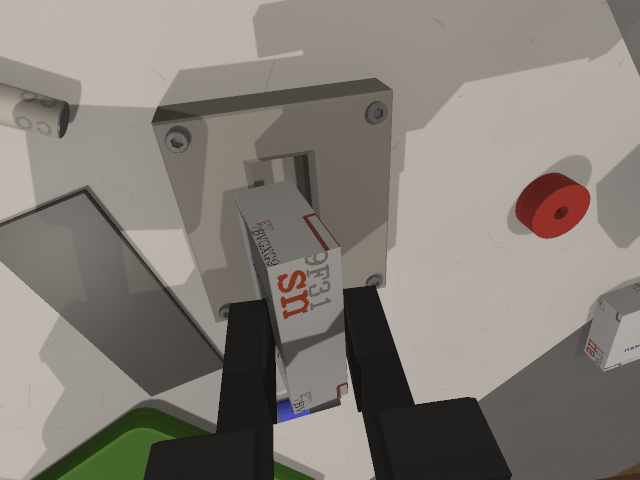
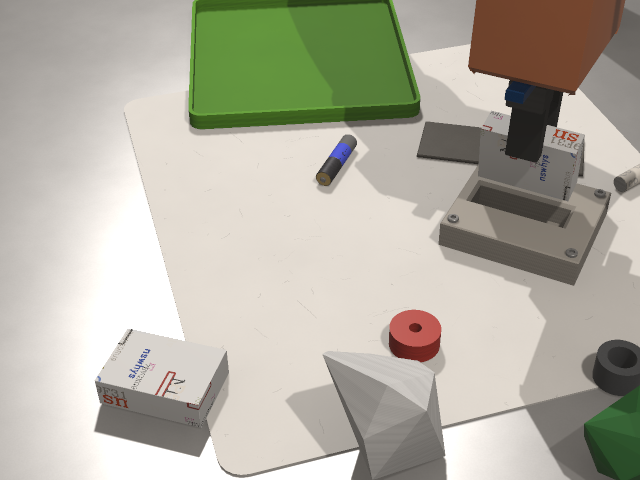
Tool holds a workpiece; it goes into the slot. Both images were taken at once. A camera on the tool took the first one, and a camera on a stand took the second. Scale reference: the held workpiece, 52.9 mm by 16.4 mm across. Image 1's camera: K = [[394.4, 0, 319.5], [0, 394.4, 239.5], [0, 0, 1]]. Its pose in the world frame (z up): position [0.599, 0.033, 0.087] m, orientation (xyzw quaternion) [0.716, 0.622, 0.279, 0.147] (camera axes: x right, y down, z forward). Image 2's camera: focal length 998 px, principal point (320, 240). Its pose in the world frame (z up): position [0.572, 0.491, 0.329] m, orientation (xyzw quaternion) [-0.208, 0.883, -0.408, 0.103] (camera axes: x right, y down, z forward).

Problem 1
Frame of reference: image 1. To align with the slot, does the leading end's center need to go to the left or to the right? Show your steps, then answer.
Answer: Leading end at (275, 259), slot at (290, 234)
Gap along the axis ≈ 12.5 mm
Pushed straight in, it lands at (270, 238)
Its miss has a component of 20.0 px to the left
Scale that way ≈ 2.92 px/mm
Offset = 20.0 / 2.92 = 6.8 mm
So: Right
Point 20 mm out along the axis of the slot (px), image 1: (300, 270)
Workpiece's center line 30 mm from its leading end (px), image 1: (306, 324)
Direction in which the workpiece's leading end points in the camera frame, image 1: [-0.36, -0.52, 0.78]
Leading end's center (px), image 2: (527, 179)
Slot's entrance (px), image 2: (520, 203)
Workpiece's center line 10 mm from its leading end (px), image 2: (528, 166)
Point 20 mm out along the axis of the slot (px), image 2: (525, 175)
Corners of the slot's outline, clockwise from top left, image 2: (481, 182), (572, 207), (563, 225), (470, 199)
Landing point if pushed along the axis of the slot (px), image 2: (524, 196)
